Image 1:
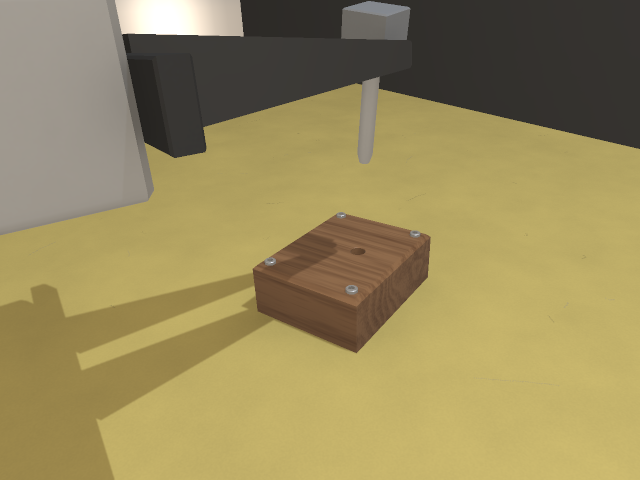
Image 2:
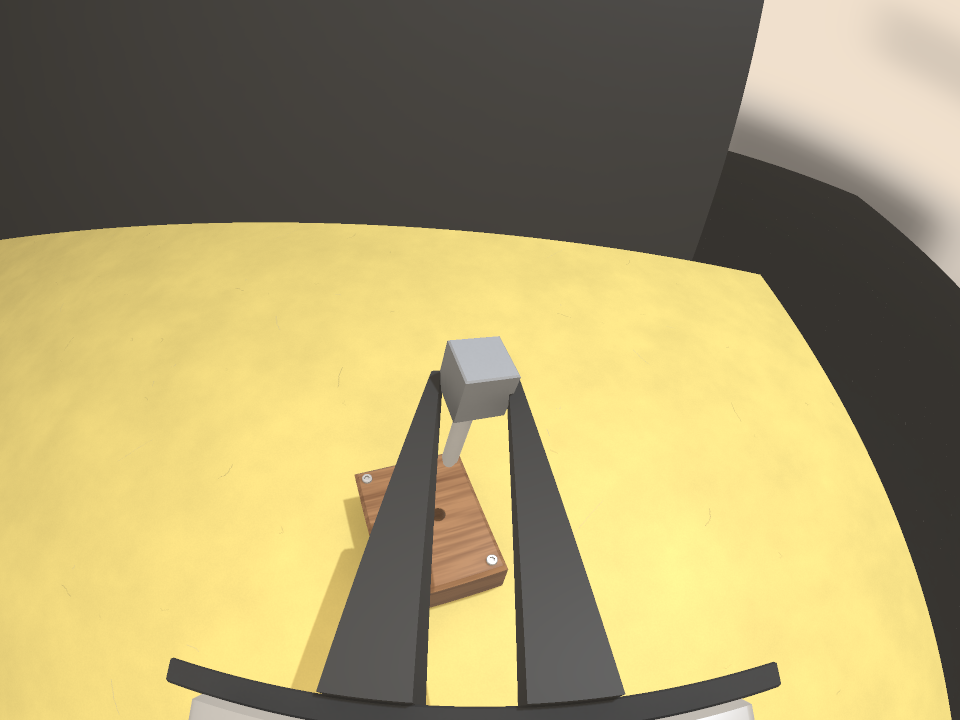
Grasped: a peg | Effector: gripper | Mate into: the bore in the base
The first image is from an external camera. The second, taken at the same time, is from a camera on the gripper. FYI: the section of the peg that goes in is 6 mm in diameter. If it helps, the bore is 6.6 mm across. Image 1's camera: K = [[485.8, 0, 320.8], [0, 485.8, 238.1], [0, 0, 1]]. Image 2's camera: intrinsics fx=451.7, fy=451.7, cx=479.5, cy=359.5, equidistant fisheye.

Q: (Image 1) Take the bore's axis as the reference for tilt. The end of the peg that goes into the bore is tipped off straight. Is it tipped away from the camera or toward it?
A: away

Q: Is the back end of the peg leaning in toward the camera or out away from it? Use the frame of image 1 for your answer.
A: toward

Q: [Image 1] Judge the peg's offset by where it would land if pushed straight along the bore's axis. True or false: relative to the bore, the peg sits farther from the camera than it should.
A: False

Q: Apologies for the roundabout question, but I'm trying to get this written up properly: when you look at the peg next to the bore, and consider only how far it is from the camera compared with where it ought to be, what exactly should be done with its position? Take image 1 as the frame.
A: Move it farther from the camera

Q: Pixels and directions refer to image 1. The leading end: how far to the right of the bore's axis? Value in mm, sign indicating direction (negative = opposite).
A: 2.7

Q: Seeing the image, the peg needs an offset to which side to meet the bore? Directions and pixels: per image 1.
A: The left

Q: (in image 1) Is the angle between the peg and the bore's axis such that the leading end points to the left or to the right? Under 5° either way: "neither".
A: neither

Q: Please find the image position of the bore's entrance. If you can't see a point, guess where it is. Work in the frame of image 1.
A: (357, 251)

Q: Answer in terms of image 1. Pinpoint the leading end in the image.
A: (364, 161)

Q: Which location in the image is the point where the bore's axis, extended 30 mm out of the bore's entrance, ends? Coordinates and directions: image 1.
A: (357, 187)

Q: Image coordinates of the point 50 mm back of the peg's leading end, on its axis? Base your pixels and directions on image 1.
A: (375, 26)

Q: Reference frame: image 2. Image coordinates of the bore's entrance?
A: (437, 514)

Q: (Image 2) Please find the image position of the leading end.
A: (448, 462)

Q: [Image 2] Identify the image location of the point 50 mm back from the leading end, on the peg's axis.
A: (479, 371)

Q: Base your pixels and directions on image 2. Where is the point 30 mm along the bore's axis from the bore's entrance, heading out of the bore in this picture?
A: (437, 479)

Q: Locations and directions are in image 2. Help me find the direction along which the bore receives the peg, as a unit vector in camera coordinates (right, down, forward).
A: [-0.07, 0.73, 0.68]

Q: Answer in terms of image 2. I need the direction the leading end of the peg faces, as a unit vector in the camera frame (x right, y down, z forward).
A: [-0.23, 0.69, 0.69]

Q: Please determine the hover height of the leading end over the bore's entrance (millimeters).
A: 41.8 mm

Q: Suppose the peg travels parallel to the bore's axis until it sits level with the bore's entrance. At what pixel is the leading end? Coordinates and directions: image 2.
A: (447, 514)

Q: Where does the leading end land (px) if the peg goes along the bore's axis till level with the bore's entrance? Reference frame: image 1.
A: (363, 254)
